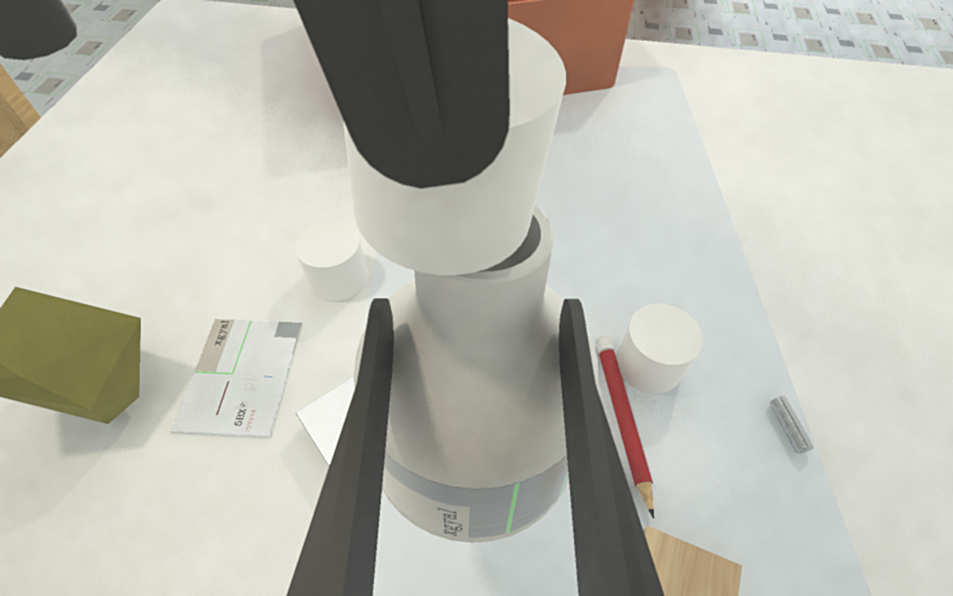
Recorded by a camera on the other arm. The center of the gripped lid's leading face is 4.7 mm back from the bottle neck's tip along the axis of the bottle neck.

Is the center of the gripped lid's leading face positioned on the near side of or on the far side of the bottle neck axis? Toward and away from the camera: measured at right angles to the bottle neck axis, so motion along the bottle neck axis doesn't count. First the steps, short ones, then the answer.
Leading end at (443, 207), bottle neck at (482, 230)
Gap along the axis ≈ 4.7 mm
Pushed straight on, it lands at (443, 226)
Its miss has a component of 2.5 px to the far side
Scale that way ≈ 3.43 px/mm
Offset = 2.5 / 3.43 = 0.7 mm
Answer: far side

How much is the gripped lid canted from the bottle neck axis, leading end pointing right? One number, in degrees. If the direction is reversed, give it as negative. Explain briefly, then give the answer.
Leading end at (443, 207)
10 mm back along its center line: (446, 165)
If it were straight, that would be at (442, 161)
The difference has a component of 4.2 px right
At about 5.81 px/mm, that's 4.2 / 5.81 = 0.7 mm
Its tail end leans asin(0.7 / 10) = 4° that way, so its leading end points left
Answer: -4

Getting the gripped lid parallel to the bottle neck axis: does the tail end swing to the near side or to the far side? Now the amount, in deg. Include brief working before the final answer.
Leading end at (443, 207)
10 mm back along its center line: (446, 165)
If it were straight, that would be at (442, 161)
The difference has a component of 3.1 px to the near side
At about 3.38 px/mm, that's 3.1 / 3.38 = 0.9 mm
Its tail end leans asin(0.9 / 10) = 5° that way, so its leading end points to the far side
Answer: 5° to the far side
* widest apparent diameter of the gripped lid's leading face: 176 px
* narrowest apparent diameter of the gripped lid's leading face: 125 px
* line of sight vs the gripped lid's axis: 46°
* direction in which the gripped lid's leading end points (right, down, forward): [-0.10, 0.59, 0.80]
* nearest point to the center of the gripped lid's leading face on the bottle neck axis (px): (483, 210)
